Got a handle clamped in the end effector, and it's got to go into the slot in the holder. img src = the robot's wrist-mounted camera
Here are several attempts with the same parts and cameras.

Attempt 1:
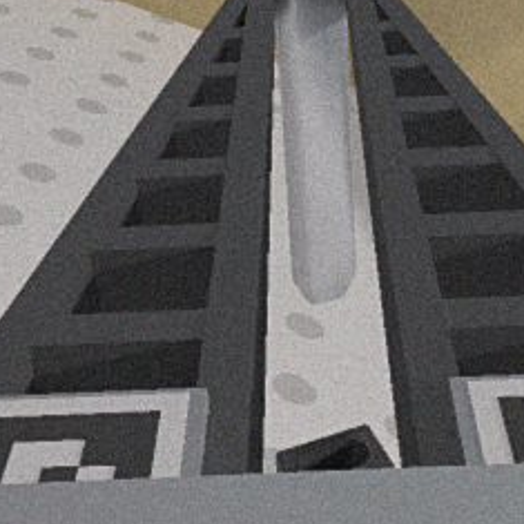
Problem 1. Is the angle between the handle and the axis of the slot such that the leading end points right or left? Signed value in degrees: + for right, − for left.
0
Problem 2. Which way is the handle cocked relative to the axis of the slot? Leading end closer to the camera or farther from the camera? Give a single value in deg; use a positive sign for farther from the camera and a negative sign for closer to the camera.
0
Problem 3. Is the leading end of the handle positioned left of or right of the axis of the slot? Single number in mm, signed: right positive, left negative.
0.0

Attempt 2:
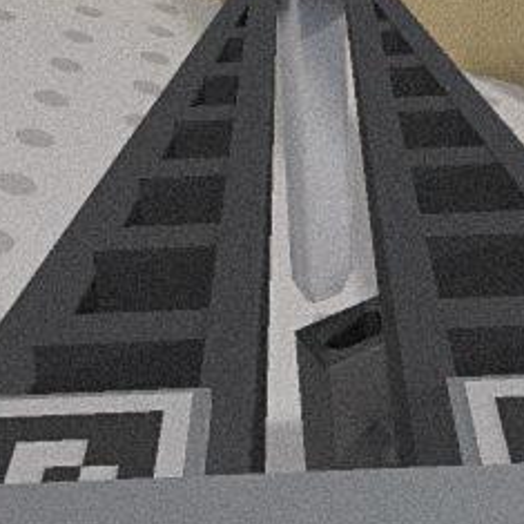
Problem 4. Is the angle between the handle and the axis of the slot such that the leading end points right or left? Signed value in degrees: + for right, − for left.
-1
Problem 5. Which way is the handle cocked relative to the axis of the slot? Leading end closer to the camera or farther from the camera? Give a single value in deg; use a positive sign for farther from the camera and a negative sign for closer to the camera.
-3
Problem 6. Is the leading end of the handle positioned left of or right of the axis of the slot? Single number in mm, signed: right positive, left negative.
-4.3

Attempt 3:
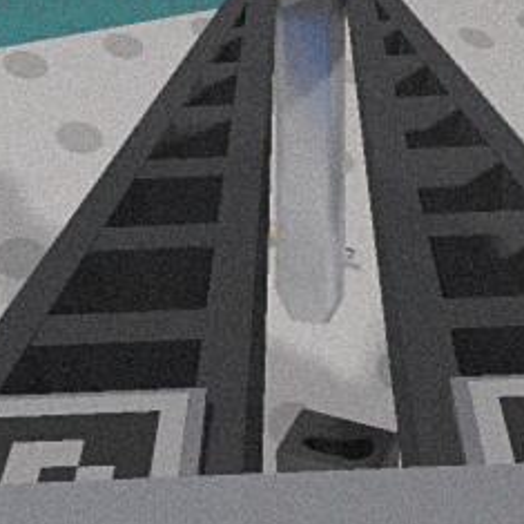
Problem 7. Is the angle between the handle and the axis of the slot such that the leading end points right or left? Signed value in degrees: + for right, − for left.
-2
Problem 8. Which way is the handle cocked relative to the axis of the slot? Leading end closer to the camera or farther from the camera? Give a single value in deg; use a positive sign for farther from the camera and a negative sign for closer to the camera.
-7
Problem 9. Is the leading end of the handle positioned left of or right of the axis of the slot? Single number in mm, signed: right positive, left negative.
-3.5

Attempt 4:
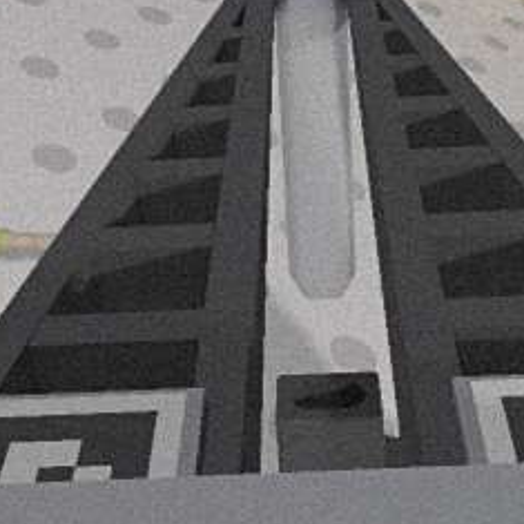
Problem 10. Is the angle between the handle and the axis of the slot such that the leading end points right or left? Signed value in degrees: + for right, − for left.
0
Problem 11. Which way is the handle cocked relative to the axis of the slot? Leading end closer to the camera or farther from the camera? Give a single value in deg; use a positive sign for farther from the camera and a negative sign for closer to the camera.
0
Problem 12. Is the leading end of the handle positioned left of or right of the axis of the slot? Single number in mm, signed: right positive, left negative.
0.0

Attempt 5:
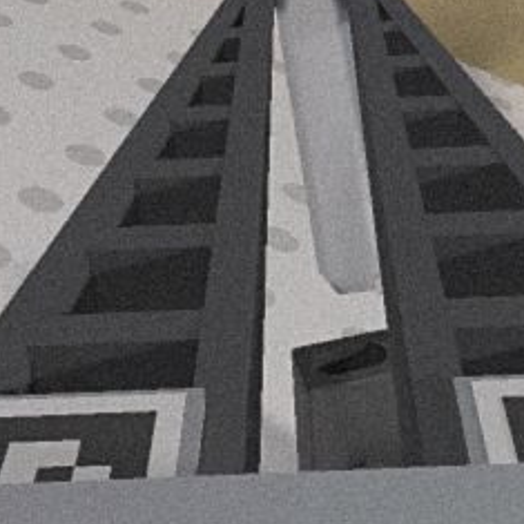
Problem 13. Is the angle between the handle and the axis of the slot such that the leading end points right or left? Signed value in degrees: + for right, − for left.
5
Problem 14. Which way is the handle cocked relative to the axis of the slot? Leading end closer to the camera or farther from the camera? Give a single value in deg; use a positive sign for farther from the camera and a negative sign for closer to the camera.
2
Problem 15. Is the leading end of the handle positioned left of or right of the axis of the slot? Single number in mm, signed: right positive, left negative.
1.1

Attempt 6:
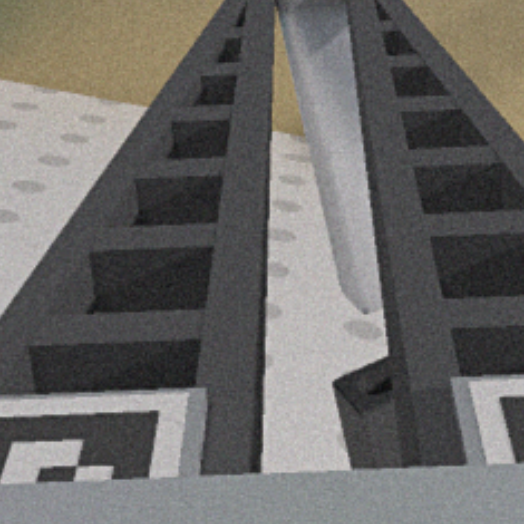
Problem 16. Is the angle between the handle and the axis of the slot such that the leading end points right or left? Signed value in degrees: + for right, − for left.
0
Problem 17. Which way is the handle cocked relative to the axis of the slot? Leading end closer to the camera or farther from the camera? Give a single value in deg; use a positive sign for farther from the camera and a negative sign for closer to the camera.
0
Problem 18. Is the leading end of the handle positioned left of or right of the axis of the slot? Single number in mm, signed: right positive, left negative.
-0.1
